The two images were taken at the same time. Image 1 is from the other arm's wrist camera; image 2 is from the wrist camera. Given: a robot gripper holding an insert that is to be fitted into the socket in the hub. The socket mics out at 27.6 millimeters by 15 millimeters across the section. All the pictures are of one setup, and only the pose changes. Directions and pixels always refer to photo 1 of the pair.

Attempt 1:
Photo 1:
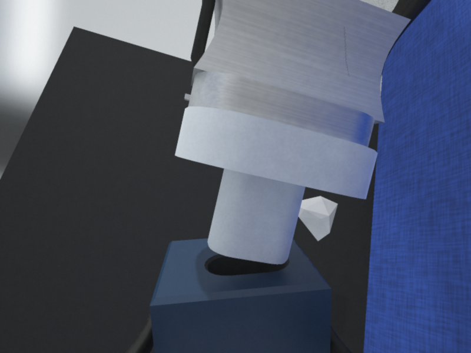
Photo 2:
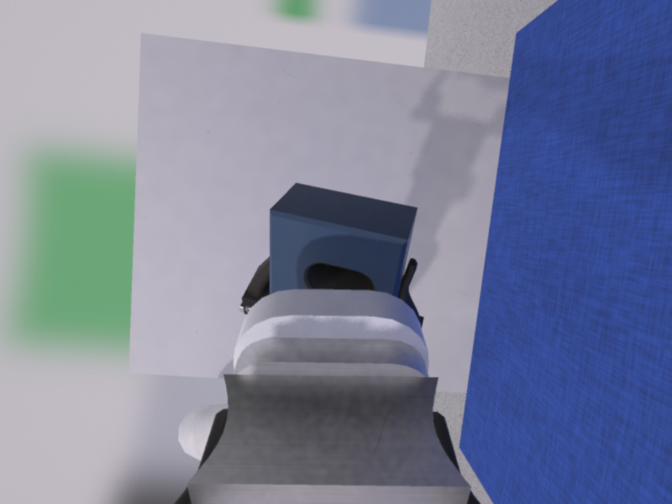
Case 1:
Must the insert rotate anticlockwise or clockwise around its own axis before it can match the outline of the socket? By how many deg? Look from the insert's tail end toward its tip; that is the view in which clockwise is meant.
5° clockwise
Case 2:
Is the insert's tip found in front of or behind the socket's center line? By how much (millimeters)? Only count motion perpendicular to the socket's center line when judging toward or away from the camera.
6 mm in front
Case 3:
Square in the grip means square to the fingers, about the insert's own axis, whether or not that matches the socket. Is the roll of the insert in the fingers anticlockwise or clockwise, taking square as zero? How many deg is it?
0°
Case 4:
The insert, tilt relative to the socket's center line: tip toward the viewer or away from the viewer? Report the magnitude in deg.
8° toward
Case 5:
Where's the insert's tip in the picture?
(247, 252)

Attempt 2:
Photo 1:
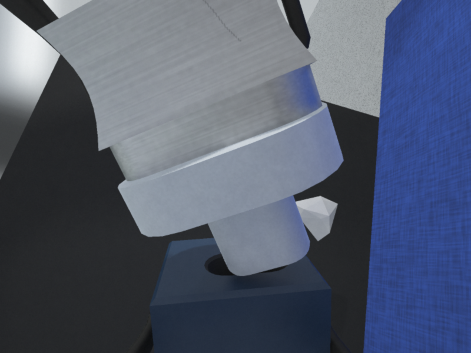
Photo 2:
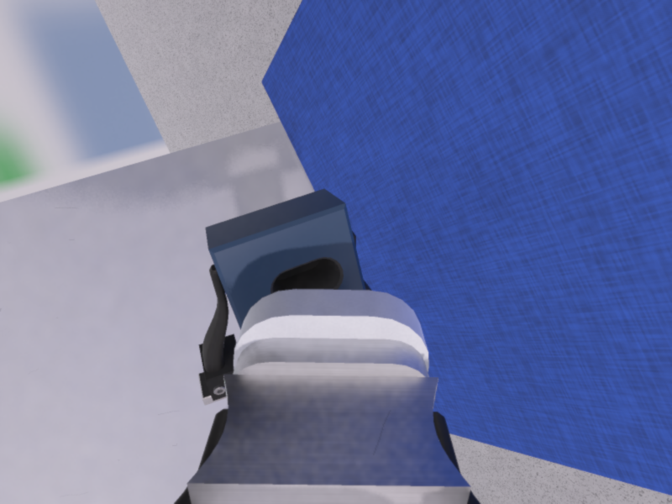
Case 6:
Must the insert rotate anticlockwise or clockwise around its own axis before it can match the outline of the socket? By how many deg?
14° anticlockwise
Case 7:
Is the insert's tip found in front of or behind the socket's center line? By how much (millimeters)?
8 mm in front
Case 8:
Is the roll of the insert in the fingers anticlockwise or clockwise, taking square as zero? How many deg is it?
0°
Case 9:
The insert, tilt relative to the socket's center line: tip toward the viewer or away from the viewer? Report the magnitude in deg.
5° away
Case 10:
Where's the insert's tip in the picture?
(269, 256)

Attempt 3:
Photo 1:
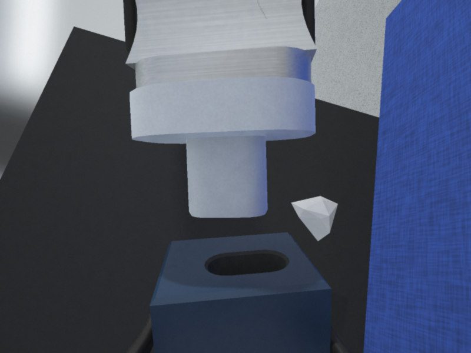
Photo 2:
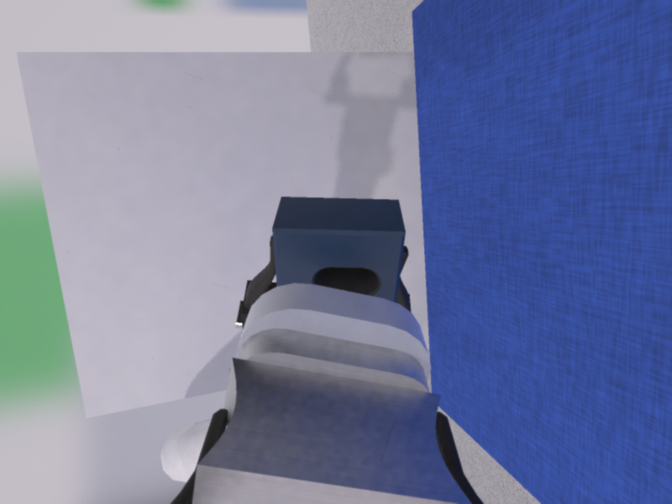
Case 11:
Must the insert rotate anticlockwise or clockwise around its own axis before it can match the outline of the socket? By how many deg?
12° anticlockwise
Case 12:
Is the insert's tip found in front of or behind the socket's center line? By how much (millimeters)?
2 mm behind
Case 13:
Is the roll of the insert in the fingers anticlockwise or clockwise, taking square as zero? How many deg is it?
12° clockwise
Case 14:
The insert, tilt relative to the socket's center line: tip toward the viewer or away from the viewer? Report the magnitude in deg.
7° toward
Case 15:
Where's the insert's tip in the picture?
(228, 213)

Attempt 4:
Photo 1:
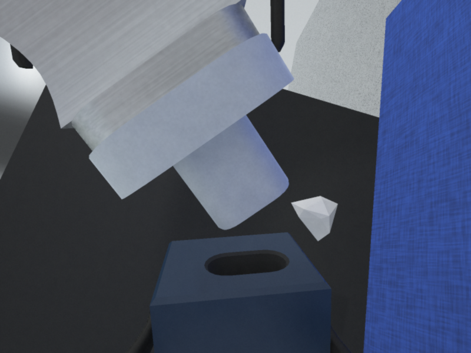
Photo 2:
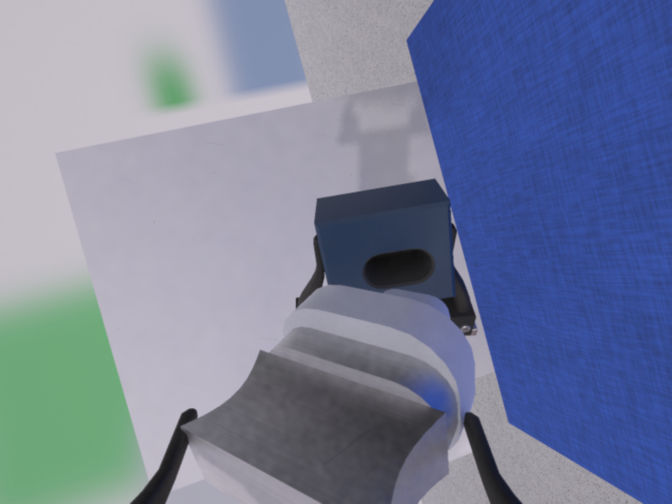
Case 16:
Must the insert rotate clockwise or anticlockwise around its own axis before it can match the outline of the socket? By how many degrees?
1° anticlockwise
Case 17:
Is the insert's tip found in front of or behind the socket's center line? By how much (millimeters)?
4 mm in front
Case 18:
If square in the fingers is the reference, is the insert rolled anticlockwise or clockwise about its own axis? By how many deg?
12° anticlockwise
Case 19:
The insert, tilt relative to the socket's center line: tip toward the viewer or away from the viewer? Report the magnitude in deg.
4° away
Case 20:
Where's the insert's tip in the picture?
(254, 205)

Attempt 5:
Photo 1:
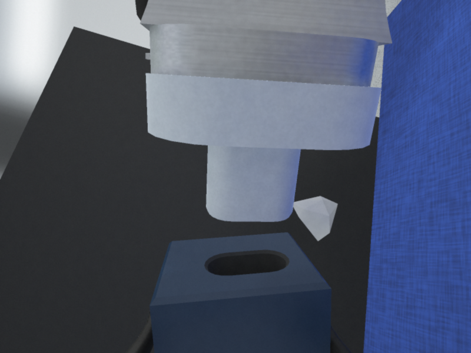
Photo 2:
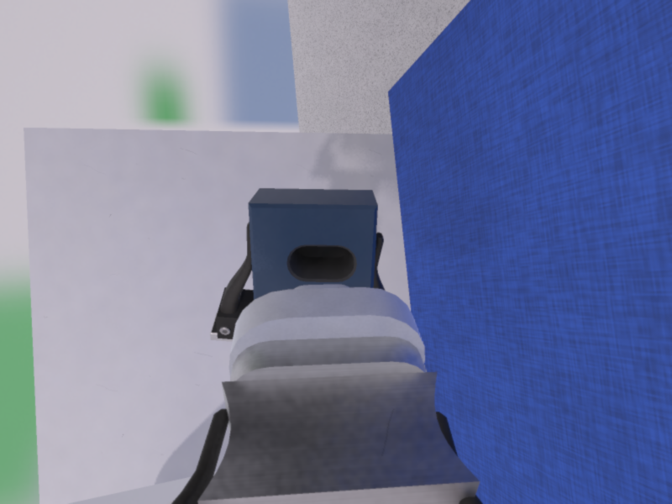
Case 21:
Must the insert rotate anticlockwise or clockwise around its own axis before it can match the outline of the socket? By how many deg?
0°
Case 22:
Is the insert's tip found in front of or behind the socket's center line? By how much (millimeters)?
6 mm in front
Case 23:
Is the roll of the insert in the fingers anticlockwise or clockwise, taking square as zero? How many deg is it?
0°
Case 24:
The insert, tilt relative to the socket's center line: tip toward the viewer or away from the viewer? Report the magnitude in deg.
8° away
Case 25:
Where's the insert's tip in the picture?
(249, 211)

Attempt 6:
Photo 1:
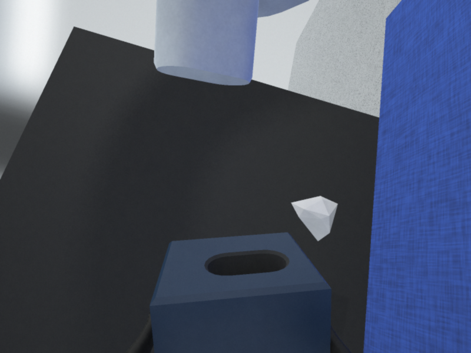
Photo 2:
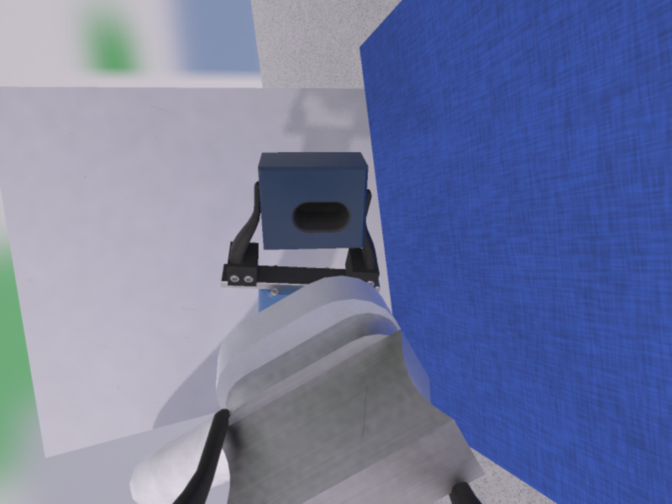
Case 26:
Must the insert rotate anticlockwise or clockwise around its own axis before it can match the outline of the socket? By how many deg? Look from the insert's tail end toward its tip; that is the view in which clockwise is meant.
28° clockwise
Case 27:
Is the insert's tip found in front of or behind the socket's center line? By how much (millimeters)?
14 mm in front
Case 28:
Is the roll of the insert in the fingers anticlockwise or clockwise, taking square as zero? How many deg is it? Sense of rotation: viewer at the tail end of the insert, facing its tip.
29° anticlockwise
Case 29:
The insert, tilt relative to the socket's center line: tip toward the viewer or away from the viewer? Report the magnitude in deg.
2° toward
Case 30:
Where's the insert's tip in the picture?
(205, 76)
